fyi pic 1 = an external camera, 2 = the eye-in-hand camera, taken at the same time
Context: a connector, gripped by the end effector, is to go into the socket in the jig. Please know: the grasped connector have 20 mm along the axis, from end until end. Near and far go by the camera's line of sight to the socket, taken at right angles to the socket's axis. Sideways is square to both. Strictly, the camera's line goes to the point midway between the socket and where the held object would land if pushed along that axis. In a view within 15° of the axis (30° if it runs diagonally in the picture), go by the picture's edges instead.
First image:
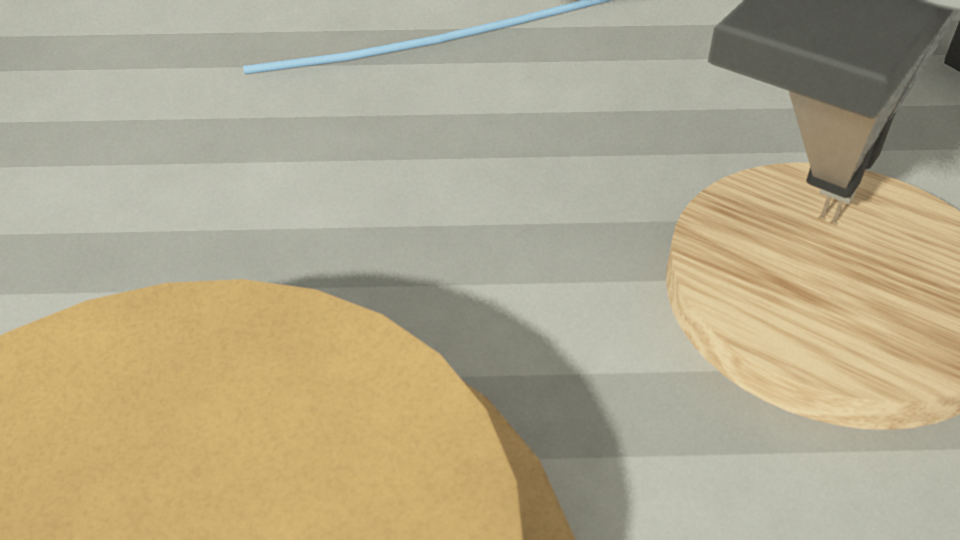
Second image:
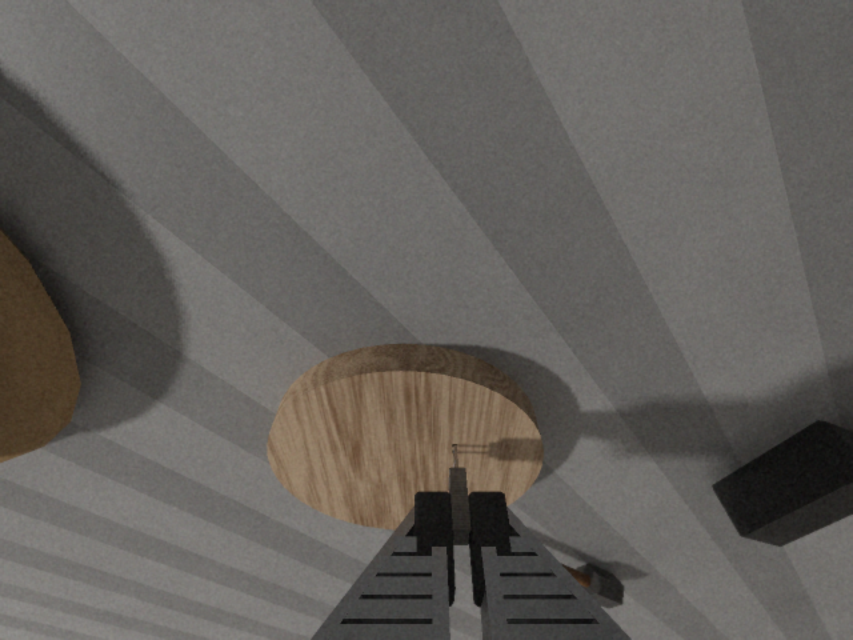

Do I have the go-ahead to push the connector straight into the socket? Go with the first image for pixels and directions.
Yes. It's lined up and straight, so push it straight in.
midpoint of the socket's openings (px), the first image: (828, 219)
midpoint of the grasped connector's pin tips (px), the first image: (828, 219)
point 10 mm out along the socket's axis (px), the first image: (841, 181)
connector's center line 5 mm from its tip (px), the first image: (834, 200)
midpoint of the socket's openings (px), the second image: (455, 448)
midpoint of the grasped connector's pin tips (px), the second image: (455, 449)
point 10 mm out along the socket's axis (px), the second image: (457, 489)
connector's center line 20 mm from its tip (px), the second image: (461, 538)
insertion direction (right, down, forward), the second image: [0.00, -0.62, 0.78]
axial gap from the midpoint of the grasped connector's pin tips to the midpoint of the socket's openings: 0.2 mm
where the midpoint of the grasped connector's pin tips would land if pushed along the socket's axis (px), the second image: (455, 448)
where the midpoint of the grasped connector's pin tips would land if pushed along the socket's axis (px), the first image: (828, 219)
